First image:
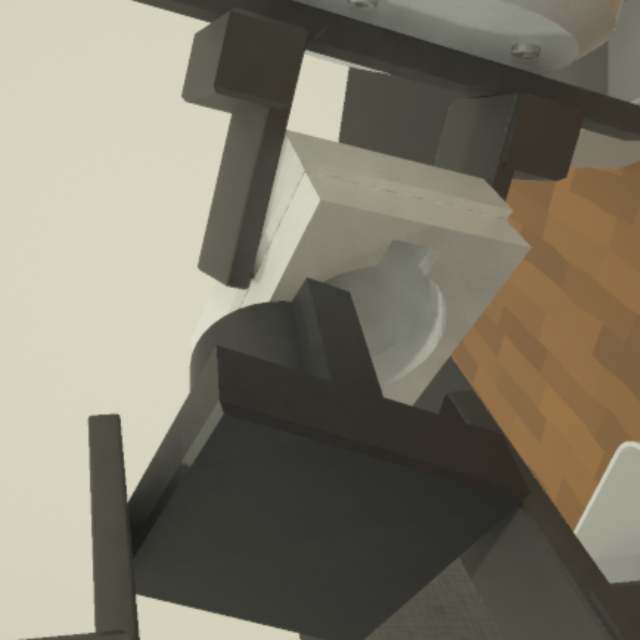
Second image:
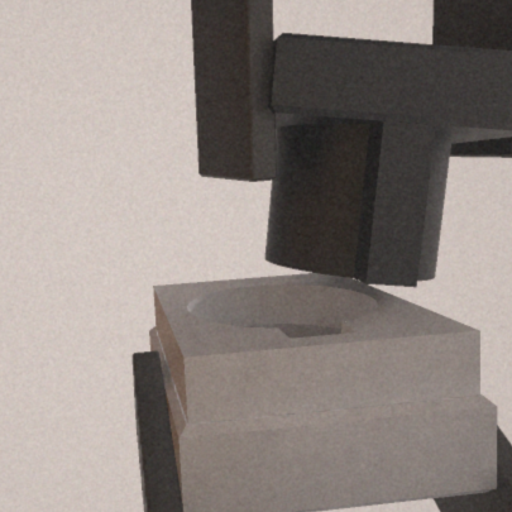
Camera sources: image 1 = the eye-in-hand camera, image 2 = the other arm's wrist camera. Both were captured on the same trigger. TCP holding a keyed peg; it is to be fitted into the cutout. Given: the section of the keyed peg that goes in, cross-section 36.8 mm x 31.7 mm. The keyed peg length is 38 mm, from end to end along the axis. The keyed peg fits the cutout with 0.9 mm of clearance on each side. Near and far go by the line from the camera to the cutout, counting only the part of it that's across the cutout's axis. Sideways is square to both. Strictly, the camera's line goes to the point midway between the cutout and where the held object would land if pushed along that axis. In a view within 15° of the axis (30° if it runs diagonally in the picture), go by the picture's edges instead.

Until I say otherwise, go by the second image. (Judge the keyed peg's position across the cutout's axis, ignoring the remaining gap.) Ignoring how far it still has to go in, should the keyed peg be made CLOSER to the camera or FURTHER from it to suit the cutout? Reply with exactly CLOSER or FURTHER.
CLOSER
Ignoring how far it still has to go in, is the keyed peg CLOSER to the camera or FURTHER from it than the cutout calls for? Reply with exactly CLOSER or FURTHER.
FURTHER
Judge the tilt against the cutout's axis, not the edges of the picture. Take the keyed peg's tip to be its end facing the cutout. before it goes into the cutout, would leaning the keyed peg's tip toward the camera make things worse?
yes
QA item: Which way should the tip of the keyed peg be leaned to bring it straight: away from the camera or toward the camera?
The tip should be leaned 3° away from the camera.
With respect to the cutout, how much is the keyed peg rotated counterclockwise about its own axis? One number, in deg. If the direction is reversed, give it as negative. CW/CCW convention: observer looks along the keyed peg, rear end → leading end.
-4
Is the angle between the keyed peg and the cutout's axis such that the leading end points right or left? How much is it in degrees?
7° left
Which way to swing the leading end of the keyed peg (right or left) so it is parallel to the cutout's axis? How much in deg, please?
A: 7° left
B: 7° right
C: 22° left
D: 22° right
B
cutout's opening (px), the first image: (360, 335)
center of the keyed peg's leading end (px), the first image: (274, 367)
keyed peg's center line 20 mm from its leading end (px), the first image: (286, 451)
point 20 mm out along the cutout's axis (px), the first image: (398, 415)
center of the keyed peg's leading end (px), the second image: (346, 266)
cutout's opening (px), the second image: (279, 303)
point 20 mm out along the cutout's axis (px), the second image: (274, 193)
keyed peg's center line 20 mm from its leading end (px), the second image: (357, 164)
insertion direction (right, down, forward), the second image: [0.06, 0.99, 0.11]
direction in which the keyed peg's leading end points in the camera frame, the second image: [-0.07, 0.99, 0.10]
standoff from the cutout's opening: 4.3 mm
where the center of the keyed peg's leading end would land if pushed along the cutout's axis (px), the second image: (346, 287)
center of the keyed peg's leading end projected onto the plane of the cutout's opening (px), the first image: (269, 352)
